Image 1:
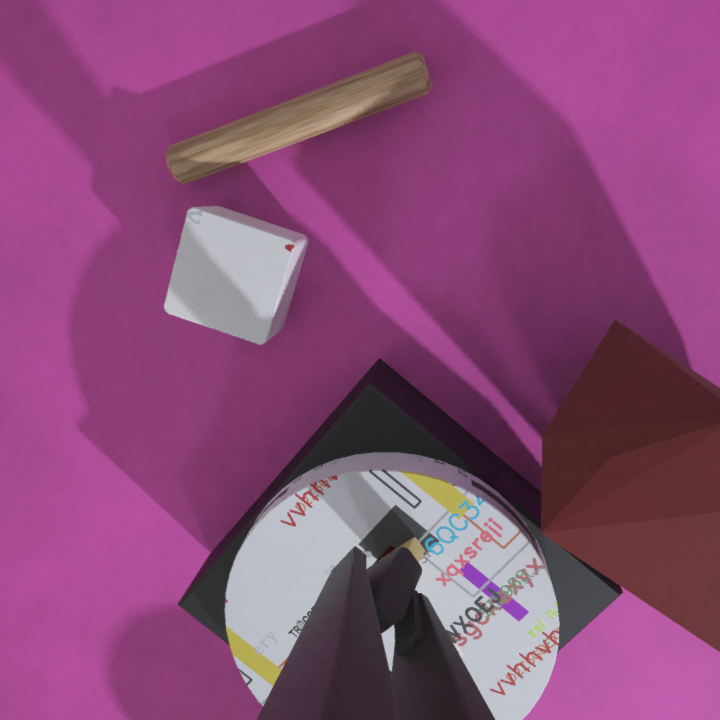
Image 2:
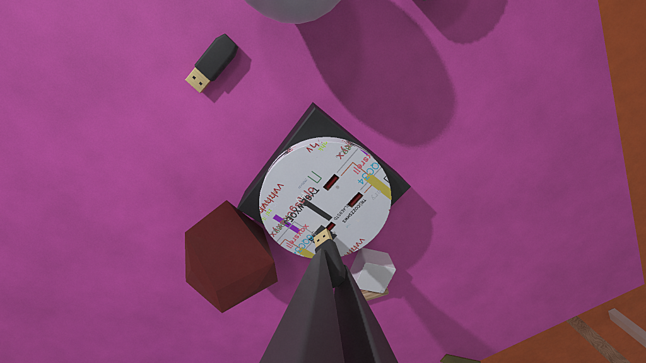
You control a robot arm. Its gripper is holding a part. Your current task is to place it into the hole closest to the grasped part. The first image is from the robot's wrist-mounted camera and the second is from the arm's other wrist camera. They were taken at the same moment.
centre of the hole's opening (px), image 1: [383, 566]
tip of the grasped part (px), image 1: [402, 554]
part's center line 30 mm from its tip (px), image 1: [376, 602]
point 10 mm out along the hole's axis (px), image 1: [380, 586]
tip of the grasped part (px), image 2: [321, 234]
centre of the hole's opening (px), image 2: [328, 228]
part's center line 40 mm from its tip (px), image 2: [335, 280]
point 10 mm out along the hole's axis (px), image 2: [329, 237]
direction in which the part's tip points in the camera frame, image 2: [-0.22, -0.50, 0.84]
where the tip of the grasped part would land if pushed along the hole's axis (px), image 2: [321, 233]
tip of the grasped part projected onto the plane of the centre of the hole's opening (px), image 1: [402, 553]

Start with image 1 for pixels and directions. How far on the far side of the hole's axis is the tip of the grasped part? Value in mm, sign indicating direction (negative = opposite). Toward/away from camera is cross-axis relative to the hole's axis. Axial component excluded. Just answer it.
-5

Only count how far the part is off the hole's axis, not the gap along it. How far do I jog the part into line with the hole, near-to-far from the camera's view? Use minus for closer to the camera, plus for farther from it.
+5 mm

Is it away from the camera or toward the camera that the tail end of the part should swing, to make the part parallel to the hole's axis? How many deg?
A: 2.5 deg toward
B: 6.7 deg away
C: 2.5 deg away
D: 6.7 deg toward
B

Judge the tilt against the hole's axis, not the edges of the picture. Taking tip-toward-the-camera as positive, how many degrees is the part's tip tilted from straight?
-6.7 degrees

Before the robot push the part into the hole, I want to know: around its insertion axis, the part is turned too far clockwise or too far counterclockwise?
Too far clockwise

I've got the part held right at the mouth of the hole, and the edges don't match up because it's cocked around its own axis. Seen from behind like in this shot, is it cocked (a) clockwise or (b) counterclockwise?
a

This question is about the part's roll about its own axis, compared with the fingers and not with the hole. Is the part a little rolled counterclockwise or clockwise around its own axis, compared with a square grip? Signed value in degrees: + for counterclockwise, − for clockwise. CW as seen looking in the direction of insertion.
-12.3

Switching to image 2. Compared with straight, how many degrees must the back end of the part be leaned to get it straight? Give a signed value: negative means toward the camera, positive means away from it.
-8.5°
